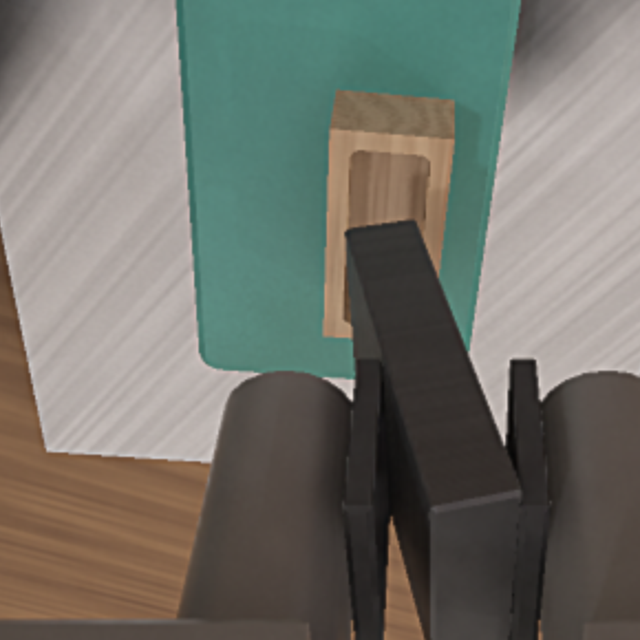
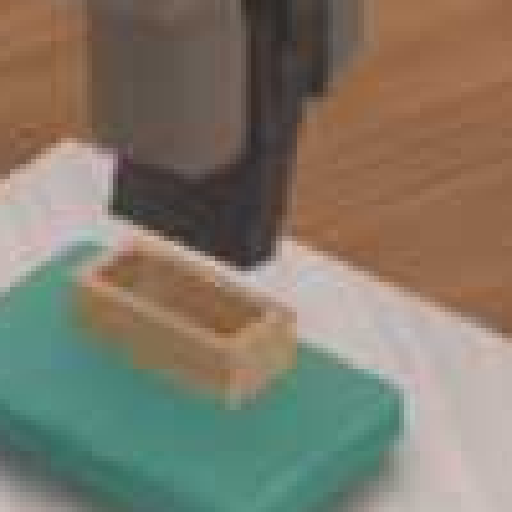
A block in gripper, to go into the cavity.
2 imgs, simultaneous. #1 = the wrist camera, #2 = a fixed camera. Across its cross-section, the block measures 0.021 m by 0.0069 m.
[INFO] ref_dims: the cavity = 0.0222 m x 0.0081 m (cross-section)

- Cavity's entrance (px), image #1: (384,245)
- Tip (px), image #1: (383,307)
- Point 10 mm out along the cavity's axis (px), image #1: (379,303)
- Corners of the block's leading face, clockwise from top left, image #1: (343,226), (416,216), (418,376), (355,387)
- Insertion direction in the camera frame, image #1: [0.00, -0.65, 0.76]
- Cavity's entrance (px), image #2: (179,292)
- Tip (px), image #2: (190,237)
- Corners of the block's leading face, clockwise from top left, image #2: (104,214), (136,201), (277,260), (247,274)
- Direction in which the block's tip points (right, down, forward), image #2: [-0.17, 0.85, 0.50]
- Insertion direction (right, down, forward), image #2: [-0.01, 0.75, 0.66]
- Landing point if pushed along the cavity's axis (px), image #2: (191,295)
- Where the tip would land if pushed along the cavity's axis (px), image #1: (387,257)
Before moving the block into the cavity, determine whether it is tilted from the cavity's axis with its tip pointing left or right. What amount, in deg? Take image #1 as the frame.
Left, 14.3°
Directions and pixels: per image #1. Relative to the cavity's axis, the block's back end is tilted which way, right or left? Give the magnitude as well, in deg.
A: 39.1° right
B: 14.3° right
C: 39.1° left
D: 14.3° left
B
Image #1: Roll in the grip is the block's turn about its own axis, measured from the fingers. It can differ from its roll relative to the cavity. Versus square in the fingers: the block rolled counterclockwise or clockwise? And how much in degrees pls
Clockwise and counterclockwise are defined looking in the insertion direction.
Clockwise, 0.3°
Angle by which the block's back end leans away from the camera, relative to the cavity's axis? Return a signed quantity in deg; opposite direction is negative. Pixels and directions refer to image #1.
0.7
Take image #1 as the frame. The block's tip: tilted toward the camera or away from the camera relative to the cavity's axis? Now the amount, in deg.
Toward, 0.7°
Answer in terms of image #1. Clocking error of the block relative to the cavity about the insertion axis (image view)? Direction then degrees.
CCW 5.6 deg
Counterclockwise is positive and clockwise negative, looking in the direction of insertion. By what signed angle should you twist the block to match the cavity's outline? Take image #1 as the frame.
-5.6°
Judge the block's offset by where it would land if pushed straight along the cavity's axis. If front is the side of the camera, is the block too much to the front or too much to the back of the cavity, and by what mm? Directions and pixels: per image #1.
Too much to the back, 1.6 mm.
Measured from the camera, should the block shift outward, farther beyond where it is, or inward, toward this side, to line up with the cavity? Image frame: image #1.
Inward
